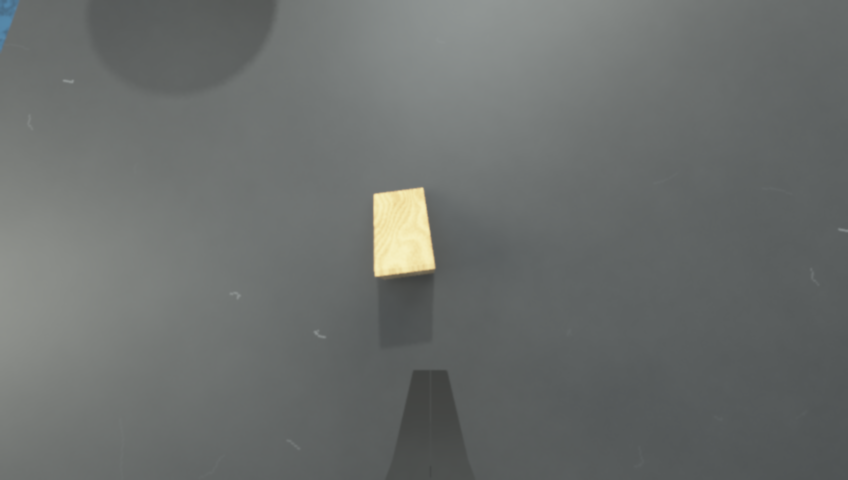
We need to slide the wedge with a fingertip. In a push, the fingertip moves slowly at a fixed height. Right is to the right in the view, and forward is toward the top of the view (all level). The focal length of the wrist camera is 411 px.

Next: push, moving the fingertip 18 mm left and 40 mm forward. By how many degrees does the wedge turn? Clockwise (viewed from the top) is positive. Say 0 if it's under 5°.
11

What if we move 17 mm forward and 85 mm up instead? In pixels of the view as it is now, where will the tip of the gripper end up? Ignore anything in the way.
[430, 374]

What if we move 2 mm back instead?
[430, 381]

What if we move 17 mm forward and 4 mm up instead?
[430, 331]
